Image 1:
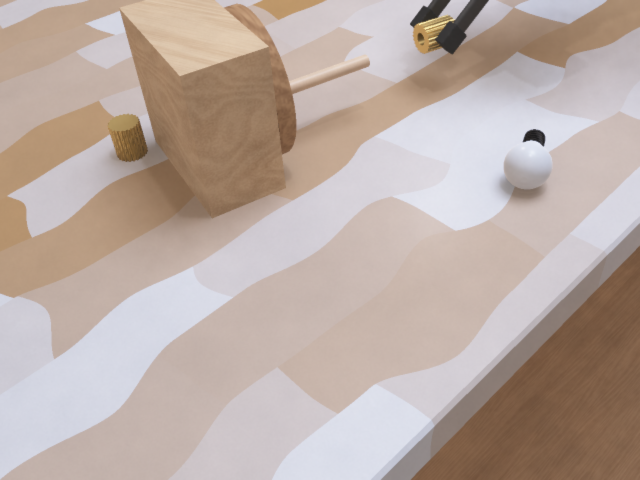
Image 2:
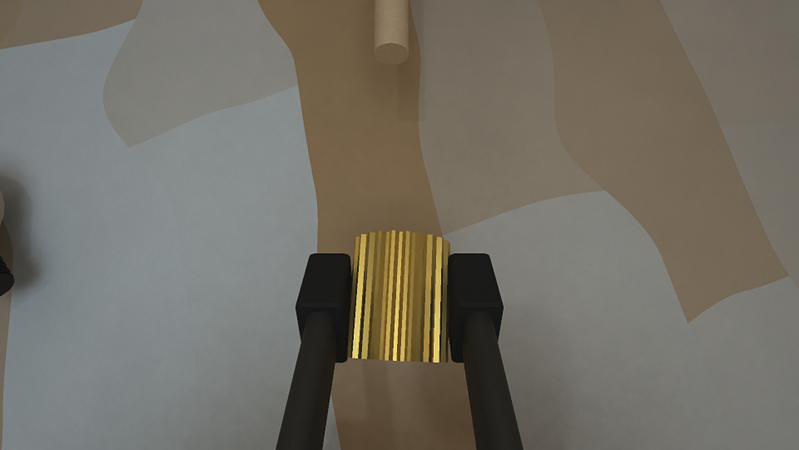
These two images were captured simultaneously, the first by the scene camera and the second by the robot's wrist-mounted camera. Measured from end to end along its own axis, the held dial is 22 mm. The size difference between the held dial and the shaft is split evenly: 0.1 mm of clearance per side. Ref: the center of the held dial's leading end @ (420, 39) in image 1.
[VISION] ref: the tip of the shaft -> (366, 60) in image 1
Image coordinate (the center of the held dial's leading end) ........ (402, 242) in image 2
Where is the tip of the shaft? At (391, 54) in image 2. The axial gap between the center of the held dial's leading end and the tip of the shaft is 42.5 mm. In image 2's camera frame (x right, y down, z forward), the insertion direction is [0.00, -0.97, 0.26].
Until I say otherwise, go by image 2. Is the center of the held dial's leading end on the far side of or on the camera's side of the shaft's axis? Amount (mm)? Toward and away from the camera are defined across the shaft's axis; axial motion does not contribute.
Far side, 0.2 mm
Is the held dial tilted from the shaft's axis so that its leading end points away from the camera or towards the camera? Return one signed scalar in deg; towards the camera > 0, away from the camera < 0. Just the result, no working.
0
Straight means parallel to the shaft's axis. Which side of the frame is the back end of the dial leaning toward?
Left
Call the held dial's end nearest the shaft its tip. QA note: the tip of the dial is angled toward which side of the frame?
Right
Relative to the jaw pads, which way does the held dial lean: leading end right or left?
Right
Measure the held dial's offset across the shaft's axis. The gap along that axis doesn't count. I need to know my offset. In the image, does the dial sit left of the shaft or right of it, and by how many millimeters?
Right of it, 2.4 mm
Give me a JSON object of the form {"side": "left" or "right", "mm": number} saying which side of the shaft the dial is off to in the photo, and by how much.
{"side": "right", "mm": 2.4}
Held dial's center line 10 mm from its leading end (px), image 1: (434, 34)
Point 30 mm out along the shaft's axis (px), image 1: (406, 46)
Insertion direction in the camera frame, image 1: [-0.86, 0.39, -0.33]
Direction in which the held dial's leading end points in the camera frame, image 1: [-0.88, 0.36, -0.30]
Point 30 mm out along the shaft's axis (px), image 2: (390, 182)
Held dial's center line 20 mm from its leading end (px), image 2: (397, 348)
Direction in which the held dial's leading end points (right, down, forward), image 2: [0.05, -0.96, 0.26]
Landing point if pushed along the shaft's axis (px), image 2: (402, 54)
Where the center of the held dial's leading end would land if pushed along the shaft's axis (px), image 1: (364, 59)
